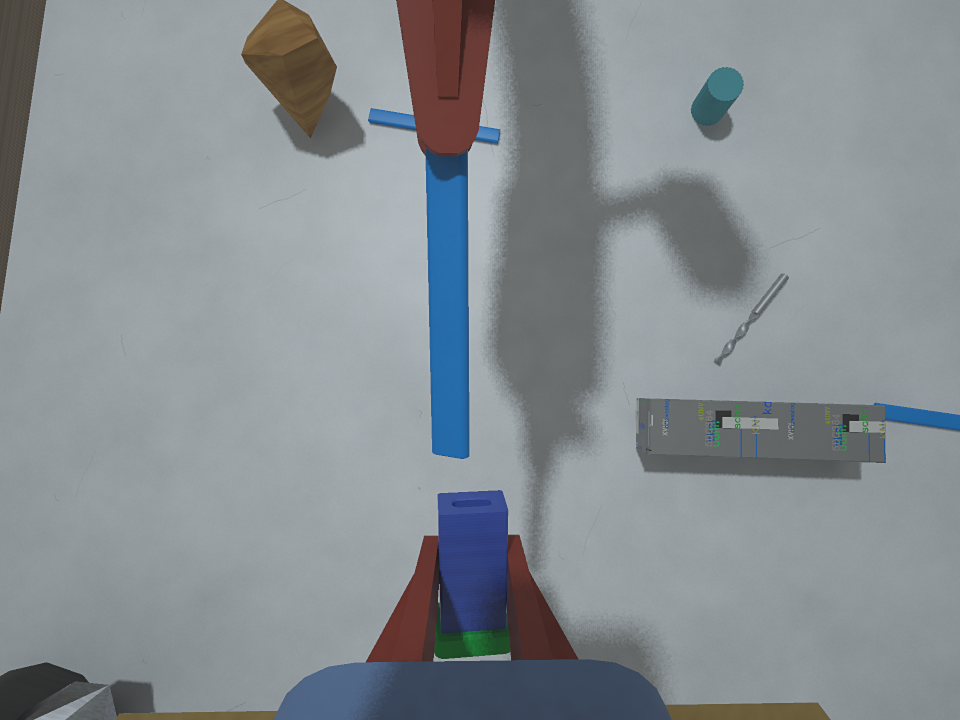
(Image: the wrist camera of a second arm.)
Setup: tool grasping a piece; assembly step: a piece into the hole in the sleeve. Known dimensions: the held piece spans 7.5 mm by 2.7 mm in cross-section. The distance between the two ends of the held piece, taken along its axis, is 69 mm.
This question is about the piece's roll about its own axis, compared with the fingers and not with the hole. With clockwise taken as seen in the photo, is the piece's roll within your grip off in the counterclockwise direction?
No
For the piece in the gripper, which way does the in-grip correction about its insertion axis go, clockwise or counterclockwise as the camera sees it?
counterclockwise
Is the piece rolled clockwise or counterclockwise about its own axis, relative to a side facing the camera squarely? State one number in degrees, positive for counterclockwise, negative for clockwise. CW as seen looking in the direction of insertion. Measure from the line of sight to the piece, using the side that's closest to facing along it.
-26
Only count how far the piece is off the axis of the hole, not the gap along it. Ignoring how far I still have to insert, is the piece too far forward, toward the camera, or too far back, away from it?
It's too far forward.
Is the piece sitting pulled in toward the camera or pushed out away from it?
Pulled in toward the camera, 3.1 mm.
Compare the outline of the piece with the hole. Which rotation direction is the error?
Clockwise
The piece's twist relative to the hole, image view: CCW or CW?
CW
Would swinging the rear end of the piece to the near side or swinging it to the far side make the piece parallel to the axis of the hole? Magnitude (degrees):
near side, 1°
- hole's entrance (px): [471, 502]
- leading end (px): [450, 454]
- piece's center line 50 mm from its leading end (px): [446, 174]
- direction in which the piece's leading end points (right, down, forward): [0.00, 0.98, 0.22]
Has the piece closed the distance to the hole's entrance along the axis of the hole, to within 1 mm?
no
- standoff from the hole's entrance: 11.7 mm
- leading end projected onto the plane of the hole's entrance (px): [451, 510]
